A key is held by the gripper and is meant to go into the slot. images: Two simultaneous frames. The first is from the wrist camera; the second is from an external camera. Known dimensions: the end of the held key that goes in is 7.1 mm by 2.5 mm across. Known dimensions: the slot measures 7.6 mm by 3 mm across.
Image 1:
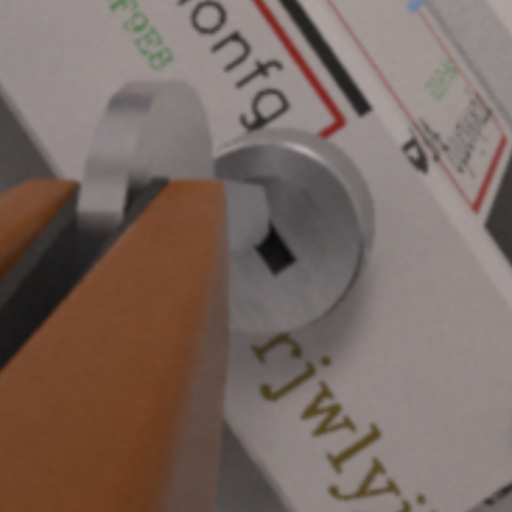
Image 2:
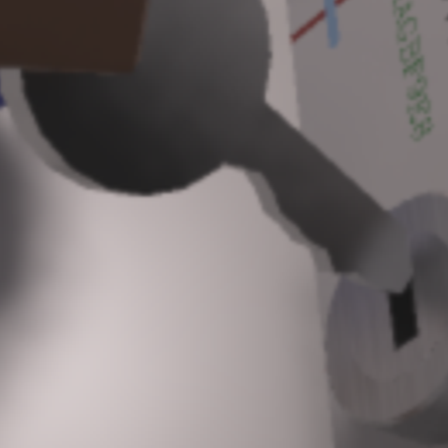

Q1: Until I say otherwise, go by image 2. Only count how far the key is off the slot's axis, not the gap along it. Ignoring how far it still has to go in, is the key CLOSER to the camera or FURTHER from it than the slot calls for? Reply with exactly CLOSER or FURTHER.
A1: FURTHER

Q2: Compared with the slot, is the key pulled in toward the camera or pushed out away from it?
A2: Pushed out

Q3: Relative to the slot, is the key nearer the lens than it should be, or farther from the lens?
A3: Farther

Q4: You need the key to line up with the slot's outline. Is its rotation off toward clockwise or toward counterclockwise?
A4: It's off toward clockwise.

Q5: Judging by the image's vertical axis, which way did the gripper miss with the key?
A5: Up

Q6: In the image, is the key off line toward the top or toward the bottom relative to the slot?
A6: Toward the top

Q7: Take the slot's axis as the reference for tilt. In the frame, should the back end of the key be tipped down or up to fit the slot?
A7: down

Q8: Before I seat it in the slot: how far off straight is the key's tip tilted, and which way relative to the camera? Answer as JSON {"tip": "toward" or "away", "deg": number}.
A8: {"tip": "toward", "deg": 4.2}

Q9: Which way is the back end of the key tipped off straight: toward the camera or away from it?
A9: The back end is tipped away from the camera.
